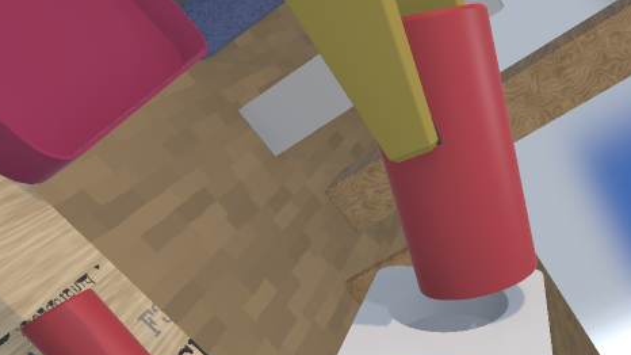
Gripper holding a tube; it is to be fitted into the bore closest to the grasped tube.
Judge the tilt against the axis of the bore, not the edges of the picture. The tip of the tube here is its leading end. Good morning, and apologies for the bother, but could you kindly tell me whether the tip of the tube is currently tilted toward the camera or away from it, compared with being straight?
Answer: Toward
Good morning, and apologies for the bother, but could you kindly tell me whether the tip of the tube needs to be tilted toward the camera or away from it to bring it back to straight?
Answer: Away
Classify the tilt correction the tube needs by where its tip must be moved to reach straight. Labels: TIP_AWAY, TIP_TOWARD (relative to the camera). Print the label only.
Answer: TIP_AWAY
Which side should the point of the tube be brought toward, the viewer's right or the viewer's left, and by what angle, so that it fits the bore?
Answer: The viewer's left, 12.1°
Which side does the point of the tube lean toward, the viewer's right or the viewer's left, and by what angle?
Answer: The viewer's right, 12.1°
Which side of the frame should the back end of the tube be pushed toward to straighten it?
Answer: Right
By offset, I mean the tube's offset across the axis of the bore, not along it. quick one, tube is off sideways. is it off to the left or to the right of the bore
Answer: to the right
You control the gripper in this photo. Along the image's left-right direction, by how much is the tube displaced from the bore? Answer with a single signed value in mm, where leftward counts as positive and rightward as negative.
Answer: -9 mm
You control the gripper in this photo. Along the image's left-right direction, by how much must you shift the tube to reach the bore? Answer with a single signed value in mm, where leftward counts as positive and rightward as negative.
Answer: +9 mm
